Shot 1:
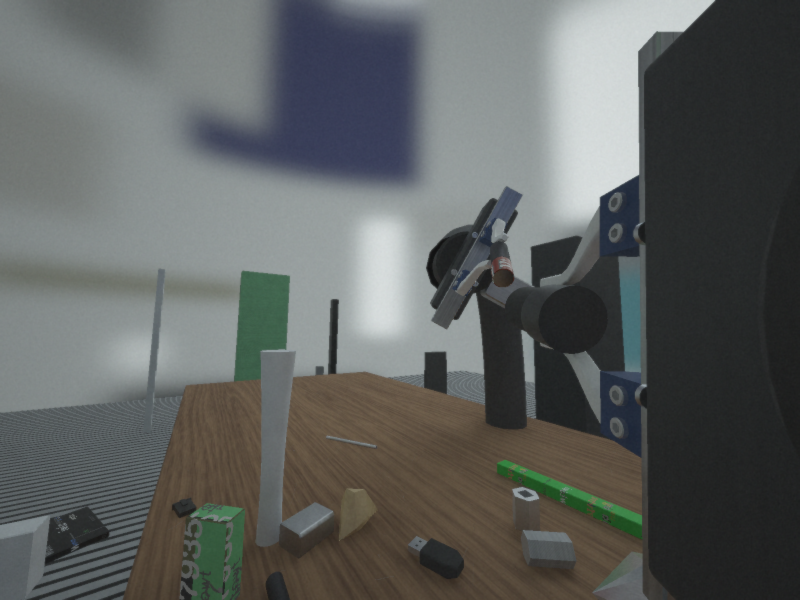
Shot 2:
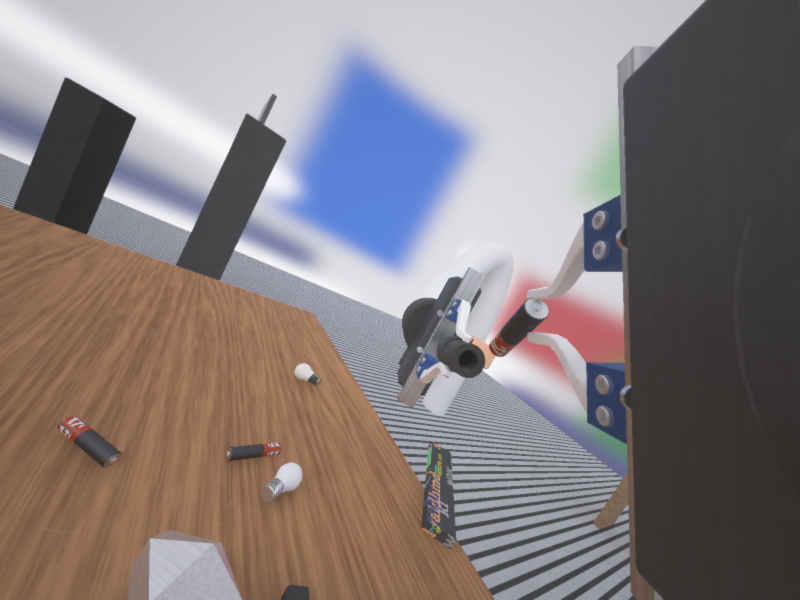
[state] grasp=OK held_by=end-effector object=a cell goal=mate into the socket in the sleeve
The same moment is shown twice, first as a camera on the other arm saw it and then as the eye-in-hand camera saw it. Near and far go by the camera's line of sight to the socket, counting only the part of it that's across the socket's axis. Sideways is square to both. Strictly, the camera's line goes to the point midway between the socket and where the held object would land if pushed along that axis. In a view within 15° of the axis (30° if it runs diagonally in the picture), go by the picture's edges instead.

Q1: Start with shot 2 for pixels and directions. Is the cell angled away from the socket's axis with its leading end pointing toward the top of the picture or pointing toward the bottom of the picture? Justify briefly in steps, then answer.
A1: Leading end at (498, 348)
30 mm back along its center line: (522, 323)
If it were straight, that would be at (526, 355)
The difference has a component of 29.6 px toward the top of the picture
At about 2.26 px/mm, that's 29.6 / 2.26 = 13.1 mm
Its back end leans asin(13.1 / 30) = 26° that way, so its leading end points toward the bottom of the picture
Answer: Down

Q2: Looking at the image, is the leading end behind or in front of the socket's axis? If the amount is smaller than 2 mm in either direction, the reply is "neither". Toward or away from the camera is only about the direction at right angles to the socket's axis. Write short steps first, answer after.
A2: Leading end at (498, 348), socket at (468, 360)
Gap along the axis ≈ 12.5 mm
Pushed straight in, it lands at (489, 345)
Its miss has a component of 14.7 px away from the viewer
Scale that way ≈ 1.71 px/mm
Offset = 14.7 / 1.71 = 8.6 mm
Answer: Behind
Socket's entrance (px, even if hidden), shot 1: (526, 308)
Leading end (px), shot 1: (503, 278)
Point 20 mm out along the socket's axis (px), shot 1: (510, 304)
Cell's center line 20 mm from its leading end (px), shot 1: (500, 263)
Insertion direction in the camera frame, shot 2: [-0.07, 0.05, 1.00]
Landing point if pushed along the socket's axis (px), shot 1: (512, 278)
